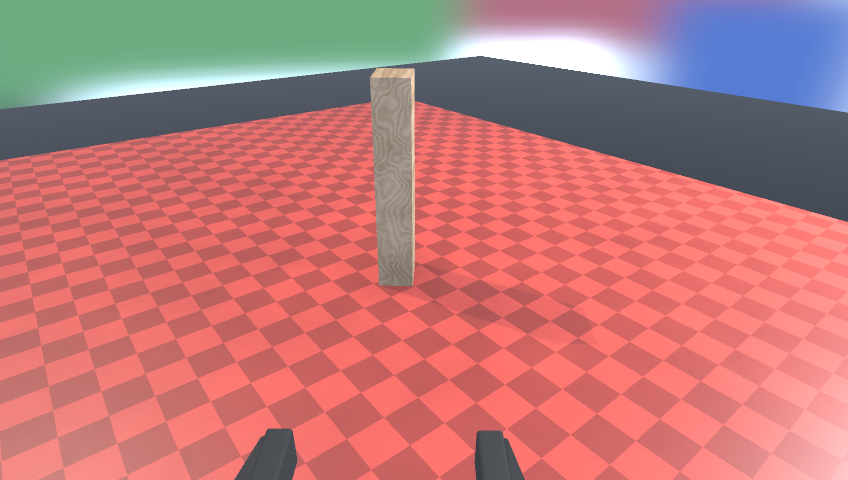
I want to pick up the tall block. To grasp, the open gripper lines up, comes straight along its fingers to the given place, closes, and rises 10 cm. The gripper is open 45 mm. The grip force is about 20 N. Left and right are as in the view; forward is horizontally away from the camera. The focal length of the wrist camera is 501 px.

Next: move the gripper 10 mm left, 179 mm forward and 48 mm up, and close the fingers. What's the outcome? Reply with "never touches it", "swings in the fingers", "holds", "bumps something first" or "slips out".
holds
